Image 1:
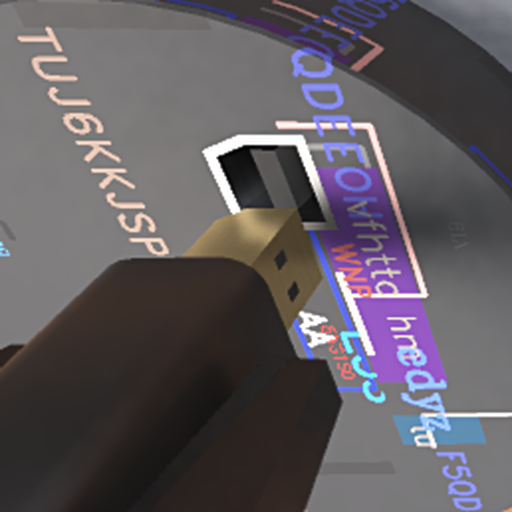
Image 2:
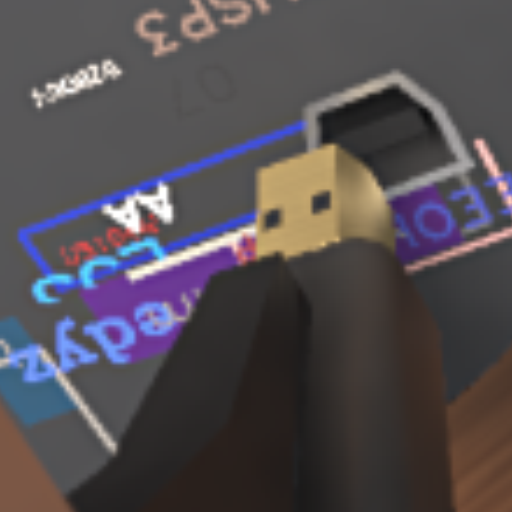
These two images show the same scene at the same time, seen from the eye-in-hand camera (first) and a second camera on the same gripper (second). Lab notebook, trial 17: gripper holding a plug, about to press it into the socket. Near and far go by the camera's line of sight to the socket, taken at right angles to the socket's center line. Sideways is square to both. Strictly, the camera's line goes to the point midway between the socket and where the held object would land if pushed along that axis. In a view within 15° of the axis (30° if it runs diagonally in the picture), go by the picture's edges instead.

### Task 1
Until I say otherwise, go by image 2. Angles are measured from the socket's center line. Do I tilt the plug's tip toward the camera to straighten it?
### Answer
No.

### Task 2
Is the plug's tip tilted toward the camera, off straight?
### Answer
Yes.

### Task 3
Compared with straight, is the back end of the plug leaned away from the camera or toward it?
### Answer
Away from the camera

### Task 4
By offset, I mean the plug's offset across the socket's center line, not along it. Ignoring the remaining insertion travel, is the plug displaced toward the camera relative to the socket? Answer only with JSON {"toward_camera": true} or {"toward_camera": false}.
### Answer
{"toward_camera": false}

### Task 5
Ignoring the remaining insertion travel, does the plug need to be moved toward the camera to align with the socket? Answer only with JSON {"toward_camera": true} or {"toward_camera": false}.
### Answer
{"toward_camera": true}

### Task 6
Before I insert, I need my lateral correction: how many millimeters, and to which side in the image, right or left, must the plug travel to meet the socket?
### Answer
4.2 mm, right

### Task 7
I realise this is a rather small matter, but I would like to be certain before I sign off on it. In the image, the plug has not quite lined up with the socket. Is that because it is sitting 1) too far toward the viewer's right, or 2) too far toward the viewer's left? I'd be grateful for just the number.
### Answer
2

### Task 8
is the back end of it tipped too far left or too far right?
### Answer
right

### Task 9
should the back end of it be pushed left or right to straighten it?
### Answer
left

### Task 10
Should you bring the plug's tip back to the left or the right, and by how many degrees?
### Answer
The right, 2.3°
